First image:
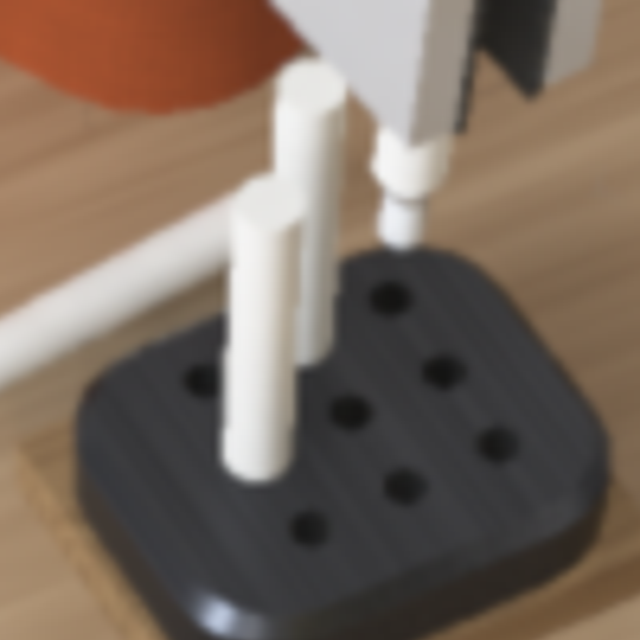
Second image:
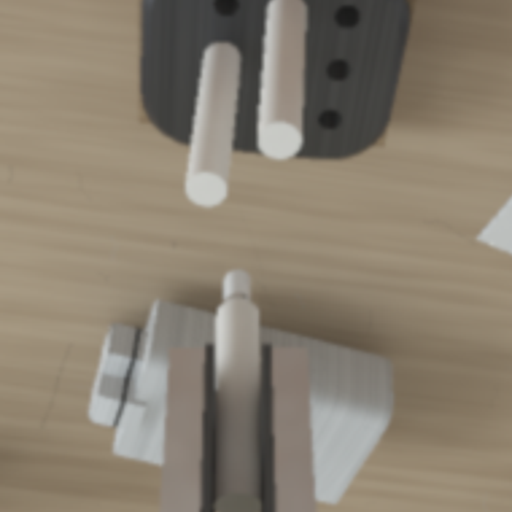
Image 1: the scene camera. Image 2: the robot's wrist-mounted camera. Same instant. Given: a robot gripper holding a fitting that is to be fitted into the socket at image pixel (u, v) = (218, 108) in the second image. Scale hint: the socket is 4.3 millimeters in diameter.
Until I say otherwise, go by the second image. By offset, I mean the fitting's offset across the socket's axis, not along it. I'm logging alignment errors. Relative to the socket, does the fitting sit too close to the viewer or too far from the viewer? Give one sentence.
It sits too far from the viewer.
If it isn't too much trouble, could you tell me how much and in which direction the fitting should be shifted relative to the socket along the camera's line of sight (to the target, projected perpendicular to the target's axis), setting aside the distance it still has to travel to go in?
2.3 mm toward the camera
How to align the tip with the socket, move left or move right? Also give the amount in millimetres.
6.1 mm left
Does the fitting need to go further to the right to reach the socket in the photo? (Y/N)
N
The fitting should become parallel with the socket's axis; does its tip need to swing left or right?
Right
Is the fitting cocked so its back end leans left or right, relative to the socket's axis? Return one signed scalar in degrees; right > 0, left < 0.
3
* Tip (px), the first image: (402, 230)
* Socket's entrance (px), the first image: (310, 528)
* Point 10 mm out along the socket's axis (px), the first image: (314, 461)
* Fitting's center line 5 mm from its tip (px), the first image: (407, 191)
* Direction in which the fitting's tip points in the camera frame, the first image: [0.03, 0.52, 0.85]
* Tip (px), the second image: (238, 278)
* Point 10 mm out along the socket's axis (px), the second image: (214, 142)
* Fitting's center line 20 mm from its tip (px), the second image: (238, 372)
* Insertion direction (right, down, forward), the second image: [0.06, -0.76, 0.64]
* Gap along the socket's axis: 41.4 mm
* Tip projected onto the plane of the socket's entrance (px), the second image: (251, 123)
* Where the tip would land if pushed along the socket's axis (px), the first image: (380, 520)
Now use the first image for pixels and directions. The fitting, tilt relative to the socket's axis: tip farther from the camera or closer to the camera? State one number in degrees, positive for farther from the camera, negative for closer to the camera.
-2
